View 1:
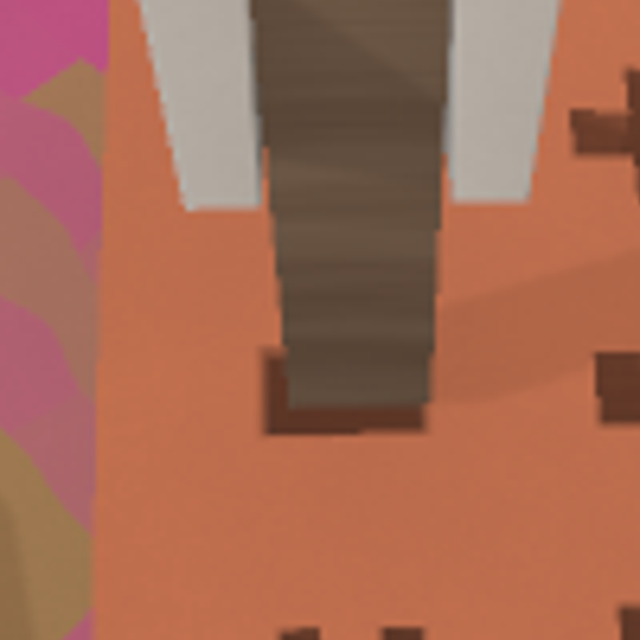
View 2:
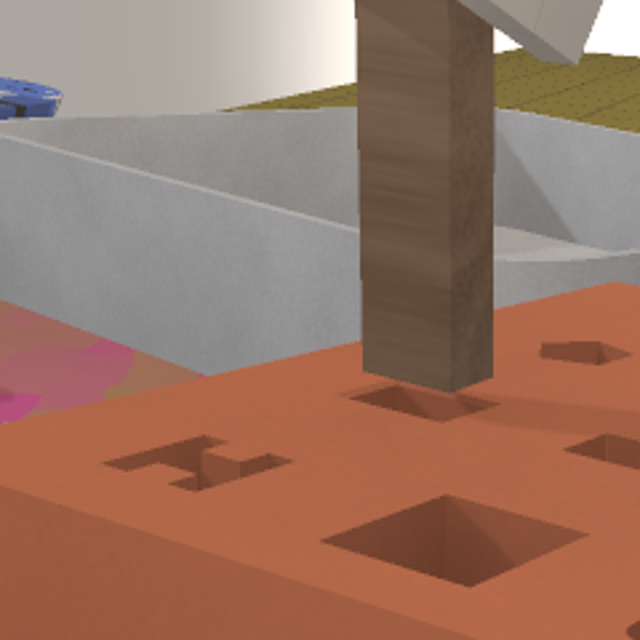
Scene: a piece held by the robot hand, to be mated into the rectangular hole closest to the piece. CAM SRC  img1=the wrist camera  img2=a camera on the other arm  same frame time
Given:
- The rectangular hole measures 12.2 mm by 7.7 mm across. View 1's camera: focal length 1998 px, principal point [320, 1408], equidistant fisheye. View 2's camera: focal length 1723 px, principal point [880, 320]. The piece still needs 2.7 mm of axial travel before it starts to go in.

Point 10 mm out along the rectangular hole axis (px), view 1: [342, 321]
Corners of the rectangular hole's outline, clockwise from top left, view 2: [341, 394], [396, 379], [494, 404], [441, 420]
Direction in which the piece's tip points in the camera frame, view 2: [-0.06, 0.96, 0.27]
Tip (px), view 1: [359, 371]
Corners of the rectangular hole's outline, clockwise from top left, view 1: [265, 352], [421, 348], [425, 429], [266, 433]
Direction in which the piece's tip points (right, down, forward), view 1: [0.03, -0.03, 1.00]
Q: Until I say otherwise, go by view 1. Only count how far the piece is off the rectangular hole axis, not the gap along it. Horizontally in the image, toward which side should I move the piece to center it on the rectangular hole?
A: The left.
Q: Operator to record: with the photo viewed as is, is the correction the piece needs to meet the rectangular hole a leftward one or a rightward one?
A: Leftward
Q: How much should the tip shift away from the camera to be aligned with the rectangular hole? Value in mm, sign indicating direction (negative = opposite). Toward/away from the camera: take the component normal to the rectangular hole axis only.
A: 0.0
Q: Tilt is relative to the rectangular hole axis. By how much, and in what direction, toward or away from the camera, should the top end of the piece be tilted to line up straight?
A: 4° away from the camera
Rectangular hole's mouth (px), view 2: [418, 399]
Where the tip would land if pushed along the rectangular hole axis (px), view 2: [427, 401]
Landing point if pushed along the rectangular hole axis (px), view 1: [359, 389]
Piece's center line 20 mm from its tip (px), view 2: [426, 168]
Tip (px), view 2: [428, 374]
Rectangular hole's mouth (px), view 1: [344, 389]
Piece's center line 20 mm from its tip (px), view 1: [356, 238]
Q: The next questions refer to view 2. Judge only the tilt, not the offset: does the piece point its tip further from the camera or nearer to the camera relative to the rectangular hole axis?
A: Further
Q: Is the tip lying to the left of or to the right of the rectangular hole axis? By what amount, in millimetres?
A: 0.8 mm right
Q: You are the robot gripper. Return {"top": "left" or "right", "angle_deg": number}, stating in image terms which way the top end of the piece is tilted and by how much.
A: {"top": "left", "angle_deg": 2}
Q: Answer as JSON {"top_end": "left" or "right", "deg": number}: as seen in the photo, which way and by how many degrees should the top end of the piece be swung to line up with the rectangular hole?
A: {"top_end": "right", "deg": 2}
